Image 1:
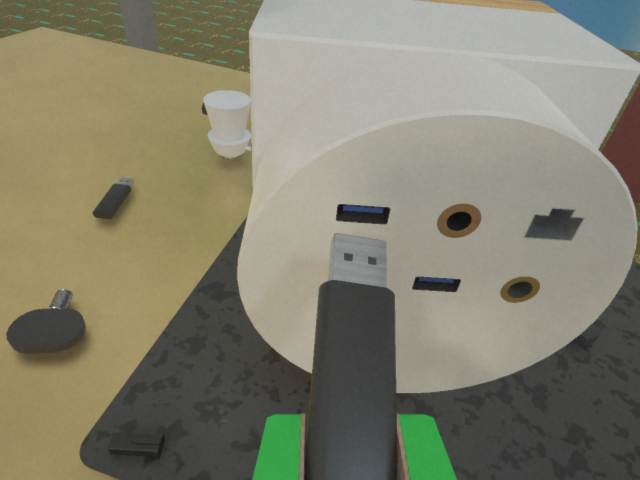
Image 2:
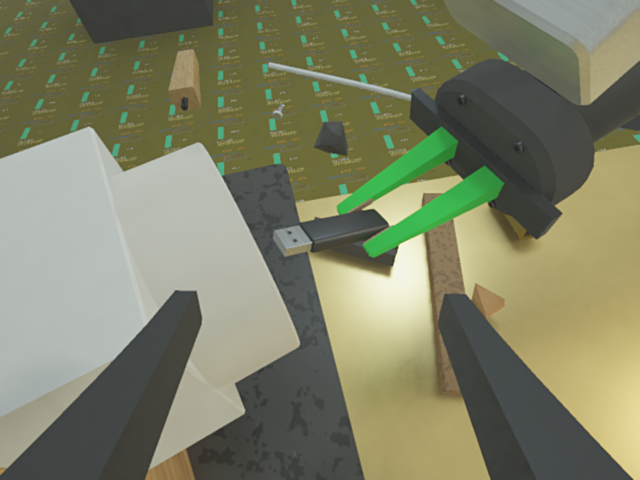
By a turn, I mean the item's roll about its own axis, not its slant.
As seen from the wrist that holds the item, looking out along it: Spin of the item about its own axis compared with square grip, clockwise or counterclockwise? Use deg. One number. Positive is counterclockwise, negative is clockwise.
-11
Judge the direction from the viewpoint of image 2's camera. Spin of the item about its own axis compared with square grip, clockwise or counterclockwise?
Counterclockwise
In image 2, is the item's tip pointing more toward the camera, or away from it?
Toward
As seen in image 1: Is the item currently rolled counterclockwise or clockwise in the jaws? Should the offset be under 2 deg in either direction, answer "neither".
Clockwise
